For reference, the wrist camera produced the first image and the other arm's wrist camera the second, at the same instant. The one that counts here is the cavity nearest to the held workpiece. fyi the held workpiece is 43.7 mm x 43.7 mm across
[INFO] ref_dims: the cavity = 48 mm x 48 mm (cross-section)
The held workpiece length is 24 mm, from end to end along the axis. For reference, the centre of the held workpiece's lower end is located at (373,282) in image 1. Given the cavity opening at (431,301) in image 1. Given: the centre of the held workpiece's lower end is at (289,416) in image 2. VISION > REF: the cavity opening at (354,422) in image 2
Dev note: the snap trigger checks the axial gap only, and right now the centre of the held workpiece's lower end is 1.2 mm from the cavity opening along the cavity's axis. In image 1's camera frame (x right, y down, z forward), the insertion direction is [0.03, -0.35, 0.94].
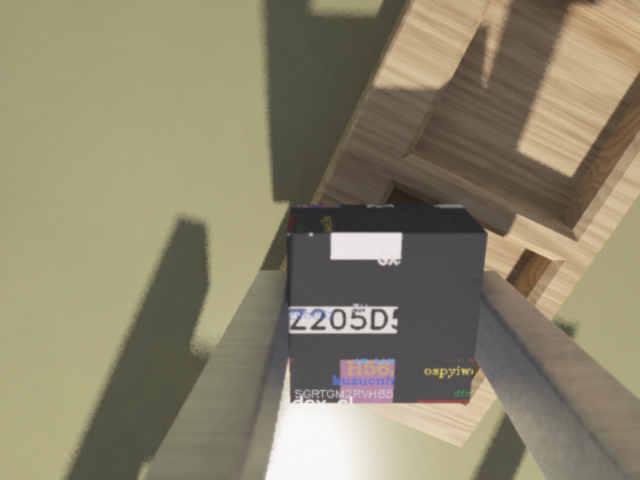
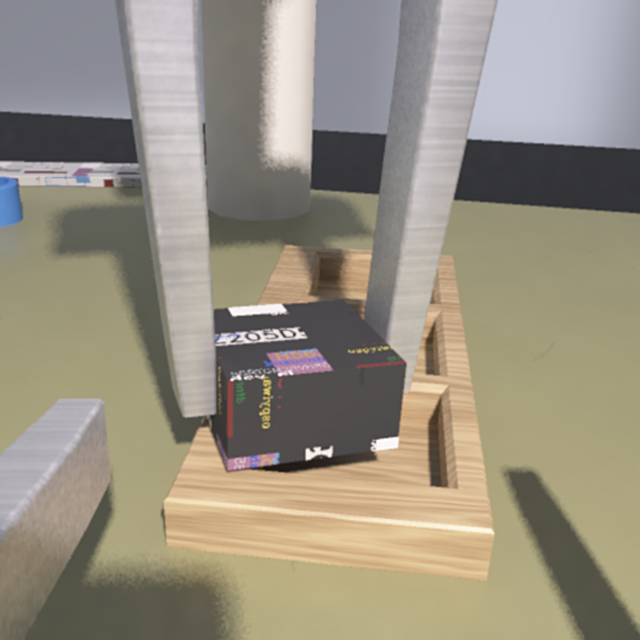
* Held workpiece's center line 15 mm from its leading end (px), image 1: (379,306)
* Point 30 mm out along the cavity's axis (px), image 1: (454,361)
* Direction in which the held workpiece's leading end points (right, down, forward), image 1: [0.00, -0.34, 0.94]
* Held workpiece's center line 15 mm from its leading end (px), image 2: (291,365)
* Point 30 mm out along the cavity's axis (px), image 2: (361,320)
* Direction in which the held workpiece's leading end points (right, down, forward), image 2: [-0.04, 0.90, 0.43]
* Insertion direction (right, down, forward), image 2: [-0.02, 0.89, 0.45]
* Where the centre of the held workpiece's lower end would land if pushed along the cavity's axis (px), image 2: (289,419)
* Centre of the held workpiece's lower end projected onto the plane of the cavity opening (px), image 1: (373,280)
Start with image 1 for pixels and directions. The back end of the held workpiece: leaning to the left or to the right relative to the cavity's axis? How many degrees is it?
2 deg right
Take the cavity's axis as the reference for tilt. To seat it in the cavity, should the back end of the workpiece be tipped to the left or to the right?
left
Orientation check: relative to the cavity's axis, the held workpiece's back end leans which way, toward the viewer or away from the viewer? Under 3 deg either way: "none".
none
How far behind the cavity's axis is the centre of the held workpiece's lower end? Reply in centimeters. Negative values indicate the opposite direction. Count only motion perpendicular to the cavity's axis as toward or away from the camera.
-1.06
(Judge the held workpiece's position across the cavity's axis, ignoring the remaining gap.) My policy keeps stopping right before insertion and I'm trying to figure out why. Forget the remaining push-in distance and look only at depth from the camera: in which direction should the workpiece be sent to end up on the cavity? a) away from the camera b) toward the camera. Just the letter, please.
a
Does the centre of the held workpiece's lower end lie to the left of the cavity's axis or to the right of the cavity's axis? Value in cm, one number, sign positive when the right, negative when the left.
-1.40
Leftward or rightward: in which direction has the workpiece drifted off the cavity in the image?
Leftward
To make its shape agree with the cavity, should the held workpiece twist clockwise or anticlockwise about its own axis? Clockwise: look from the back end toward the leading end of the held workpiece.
Clockwise
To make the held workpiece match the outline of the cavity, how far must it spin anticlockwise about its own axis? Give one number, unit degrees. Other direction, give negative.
-25
